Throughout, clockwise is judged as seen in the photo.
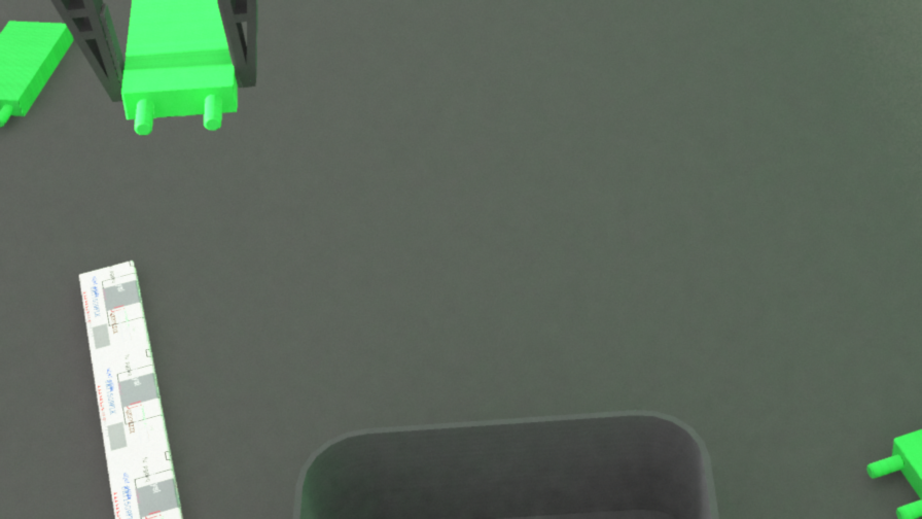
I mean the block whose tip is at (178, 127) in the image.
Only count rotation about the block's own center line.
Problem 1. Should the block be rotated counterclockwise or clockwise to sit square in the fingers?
counterclockwise
